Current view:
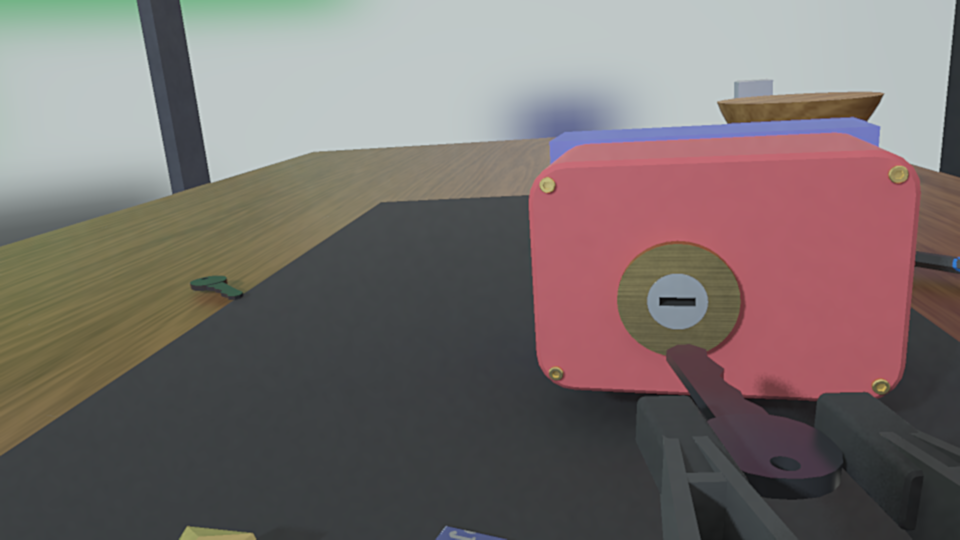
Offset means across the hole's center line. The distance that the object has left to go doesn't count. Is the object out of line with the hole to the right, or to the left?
right
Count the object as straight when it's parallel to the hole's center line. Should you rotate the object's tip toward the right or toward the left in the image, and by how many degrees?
Toward the right, 16°
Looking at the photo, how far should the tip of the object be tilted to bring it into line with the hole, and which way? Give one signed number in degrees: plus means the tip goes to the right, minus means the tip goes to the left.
16°
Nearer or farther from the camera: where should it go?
farther
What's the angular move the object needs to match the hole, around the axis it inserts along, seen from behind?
3 degrees counterclockwise
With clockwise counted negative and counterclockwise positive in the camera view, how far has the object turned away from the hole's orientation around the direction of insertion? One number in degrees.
-3°
